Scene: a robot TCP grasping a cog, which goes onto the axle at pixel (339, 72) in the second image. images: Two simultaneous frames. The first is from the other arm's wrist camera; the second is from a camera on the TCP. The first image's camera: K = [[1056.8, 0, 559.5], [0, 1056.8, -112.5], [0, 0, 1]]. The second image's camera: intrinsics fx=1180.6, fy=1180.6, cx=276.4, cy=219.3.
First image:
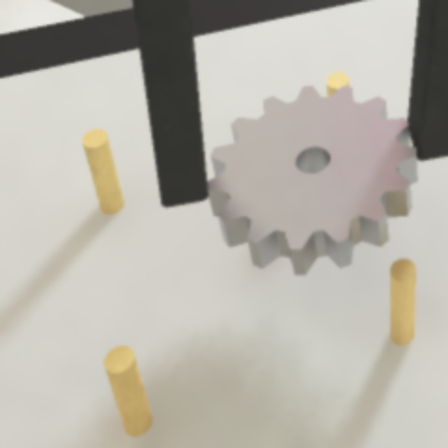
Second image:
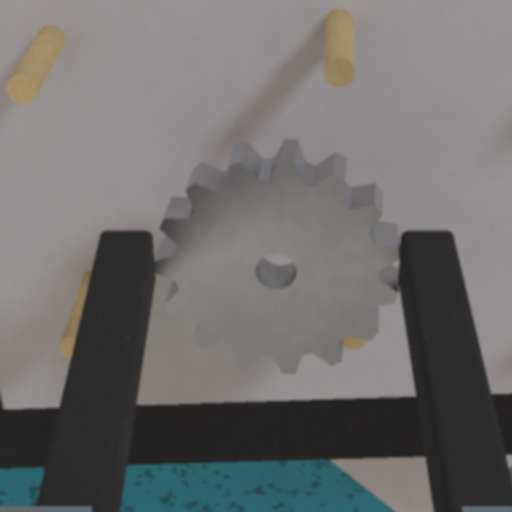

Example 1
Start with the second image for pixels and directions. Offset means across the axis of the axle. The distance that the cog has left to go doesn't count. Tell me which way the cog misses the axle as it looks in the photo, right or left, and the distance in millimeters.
Left, 9.4 millimeters

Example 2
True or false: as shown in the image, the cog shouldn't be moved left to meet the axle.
True

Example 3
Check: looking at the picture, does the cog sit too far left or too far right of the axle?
Too far left

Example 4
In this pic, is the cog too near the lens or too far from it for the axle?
Too far

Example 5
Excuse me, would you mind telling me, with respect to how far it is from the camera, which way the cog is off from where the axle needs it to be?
Too far from the camera

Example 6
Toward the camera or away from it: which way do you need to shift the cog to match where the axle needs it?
Toward

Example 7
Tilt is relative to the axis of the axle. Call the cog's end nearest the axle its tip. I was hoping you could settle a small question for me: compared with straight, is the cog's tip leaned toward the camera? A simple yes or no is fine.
No

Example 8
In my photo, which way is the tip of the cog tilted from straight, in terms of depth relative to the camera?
Away from the camera

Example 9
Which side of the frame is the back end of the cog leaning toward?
Left

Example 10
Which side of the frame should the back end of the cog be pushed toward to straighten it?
Right
